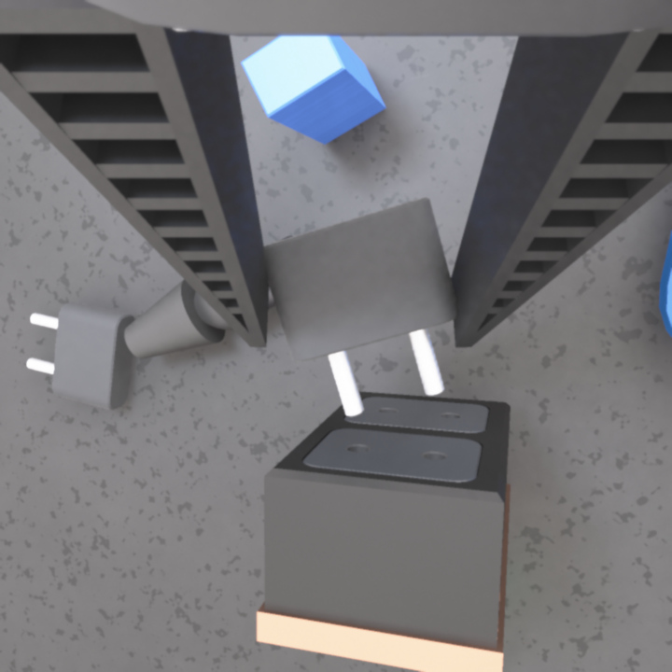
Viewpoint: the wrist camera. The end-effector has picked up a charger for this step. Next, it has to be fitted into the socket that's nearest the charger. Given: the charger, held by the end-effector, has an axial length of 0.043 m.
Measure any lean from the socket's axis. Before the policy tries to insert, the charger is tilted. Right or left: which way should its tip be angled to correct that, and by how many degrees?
Left, 17 degrees
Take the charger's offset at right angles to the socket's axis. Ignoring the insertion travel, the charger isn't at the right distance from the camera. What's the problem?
It's too close to the camera.
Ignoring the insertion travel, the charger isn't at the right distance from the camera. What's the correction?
Move it farther from the camera.
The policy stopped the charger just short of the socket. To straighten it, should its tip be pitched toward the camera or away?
Its tip should be pitched toward the camera.
